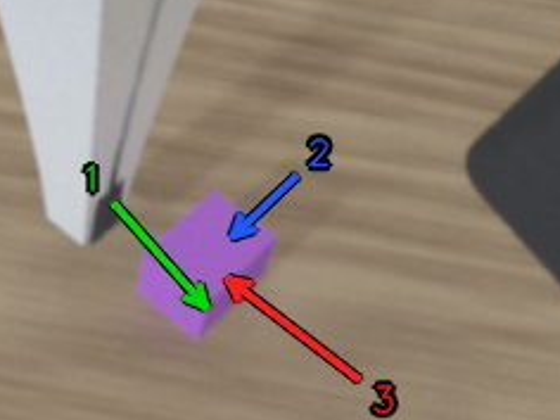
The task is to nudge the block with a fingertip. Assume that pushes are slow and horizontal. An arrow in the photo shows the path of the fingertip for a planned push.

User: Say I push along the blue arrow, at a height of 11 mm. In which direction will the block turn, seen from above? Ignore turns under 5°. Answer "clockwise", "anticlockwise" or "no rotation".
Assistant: no rotation
